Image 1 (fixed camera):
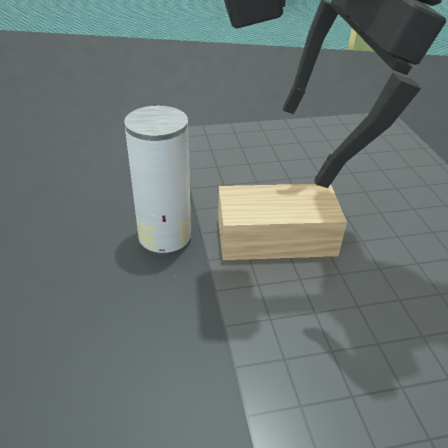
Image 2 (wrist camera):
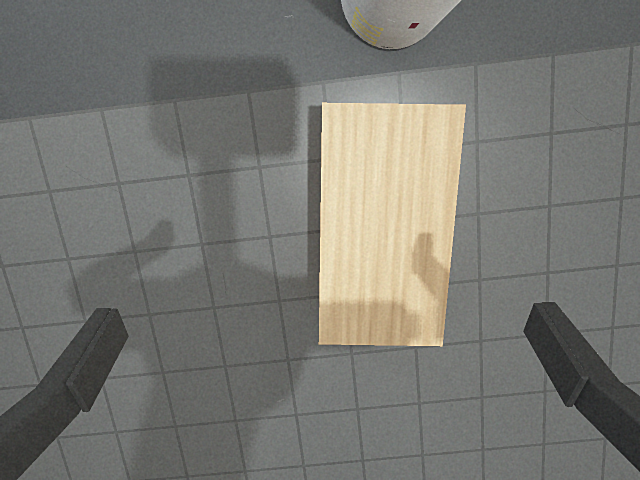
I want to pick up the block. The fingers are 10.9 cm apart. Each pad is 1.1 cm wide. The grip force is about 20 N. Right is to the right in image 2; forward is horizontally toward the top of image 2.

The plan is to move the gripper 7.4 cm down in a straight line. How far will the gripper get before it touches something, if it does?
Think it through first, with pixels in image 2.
Path of the gripper's tip: (324, 319) to (323, 247)
Height above the table: 12.8 cm to 5.4 cm
Nothing is in the way.
Answer: All the way
